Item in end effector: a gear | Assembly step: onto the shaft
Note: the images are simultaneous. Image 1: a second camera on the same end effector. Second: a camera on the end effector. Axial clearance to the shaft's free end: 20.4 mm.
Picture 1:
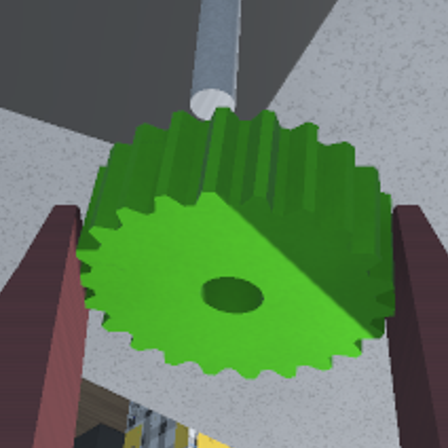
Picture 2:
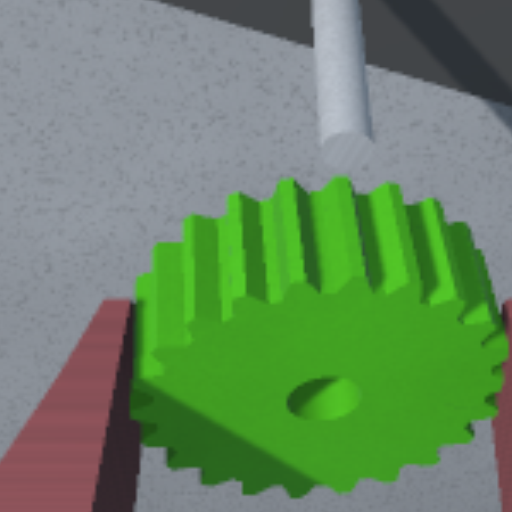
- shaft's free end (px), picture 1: (212, 105)
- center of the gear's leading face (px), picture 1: (242, 210)
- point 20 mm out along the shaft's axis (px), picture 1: (203, 213)
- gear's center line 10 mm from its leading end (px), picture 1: (234, 277)
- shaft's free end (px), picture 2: (347, 150)
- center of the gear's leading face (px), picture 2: (311, 298)
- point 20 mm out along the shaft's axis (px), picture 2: (358, 285)
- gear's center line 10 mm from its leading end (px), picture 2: (321, 377)
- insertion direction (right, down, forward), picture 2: [-0.04, -0.67, 0.74]
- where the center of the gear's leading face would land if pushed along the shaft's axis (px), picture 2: (305, 159)
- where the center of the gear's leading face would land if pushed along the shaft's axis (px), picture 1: (247, 99)
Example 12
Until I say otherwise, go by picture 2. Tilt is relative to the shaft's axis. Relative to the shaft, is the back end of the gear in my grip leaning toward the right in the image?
Yes
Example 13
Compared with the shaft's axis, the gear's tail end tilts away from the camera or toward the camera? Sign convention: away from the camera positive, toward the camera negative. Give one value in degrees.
-1
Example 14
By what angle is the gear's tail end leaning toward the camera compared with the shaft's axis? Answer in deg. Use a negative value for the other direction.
1
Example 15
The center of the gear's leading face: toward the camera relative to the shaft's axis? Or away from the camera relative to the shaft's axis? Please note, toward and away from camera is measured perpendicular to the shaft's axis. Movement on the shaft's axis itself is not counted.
away
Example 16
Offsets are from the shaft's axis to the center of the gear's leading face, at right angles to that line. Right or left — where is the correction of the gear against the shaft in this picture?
Right
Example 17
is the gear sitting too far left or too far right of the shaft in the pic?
too far left
